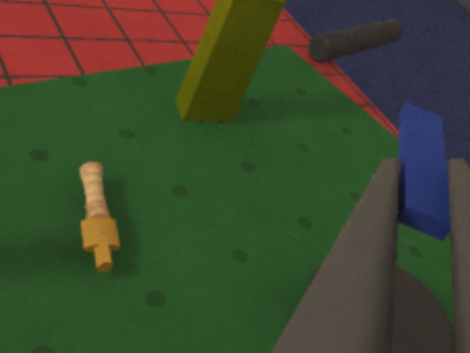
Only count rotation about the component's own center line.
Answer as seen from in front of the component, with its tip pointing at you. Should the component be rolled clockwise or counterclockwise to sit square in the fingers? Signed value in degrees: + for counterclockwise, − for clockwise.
-26

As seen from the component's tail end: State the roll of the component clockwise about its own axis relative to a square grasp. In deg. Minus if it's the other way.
26

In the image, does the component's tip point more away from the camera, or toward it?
away

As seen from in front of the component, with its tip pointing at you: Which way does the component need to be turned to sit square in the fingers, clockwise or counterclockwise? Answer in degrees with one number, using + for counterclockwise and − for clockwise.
-26
